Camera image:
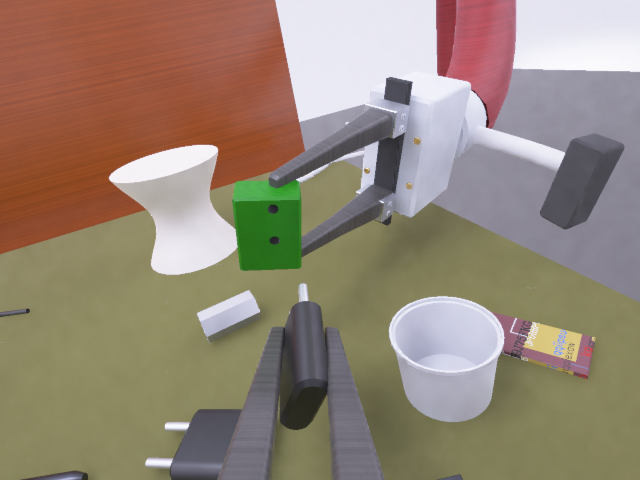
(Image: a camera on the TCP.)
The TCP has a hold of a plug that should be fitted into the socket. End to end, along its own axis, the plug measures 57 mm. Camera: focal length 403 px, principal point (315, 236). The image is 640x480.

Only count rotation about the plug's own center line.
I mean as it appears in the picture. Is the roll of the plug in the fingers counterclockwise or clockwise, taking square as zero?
clockwise
